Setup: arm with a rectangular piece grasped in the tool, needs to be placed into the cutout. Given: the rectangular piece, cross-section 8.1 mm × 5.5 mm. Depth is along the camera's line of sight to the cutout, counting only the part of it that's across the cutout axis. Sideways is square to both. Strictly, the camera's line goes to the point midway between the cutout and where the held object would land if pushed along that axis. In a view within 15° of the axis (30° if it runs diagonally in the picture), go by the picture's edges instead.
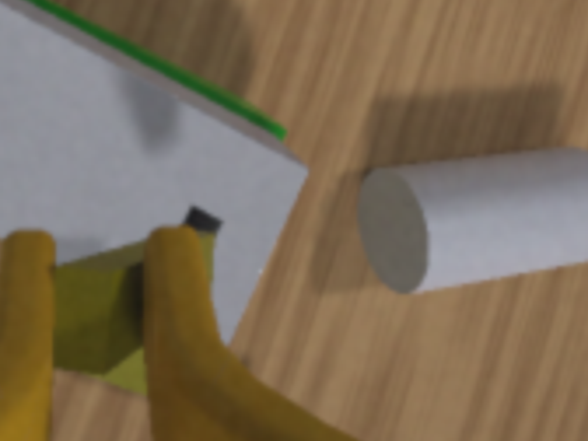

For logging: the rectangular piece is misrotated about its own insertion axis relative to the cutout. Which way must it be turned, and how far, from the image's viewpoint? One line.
clockwise 24 degrees
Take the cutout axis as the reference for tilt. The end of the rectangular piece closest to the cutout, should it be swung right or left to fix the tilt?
It should be swung left.
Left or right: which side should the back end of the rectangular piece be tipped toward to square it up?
Right
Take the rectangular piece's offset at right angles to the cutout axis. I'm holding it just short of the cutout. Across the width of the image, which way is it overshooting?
To the left.
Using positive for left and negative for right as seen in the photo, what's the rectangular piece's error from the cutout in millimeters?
+1.4 mm
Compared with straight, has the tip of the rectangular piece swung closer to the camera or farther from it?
farther
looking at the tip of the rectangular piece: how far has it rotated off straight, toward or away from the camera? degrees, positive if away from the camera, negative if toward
+18°
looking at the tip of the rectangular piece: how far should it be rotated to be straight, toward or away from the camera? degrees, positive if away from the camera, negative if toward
-18°
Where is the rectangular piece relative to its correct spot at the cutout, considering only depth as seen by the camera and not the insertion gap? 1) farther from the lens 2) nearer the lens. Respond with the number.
2
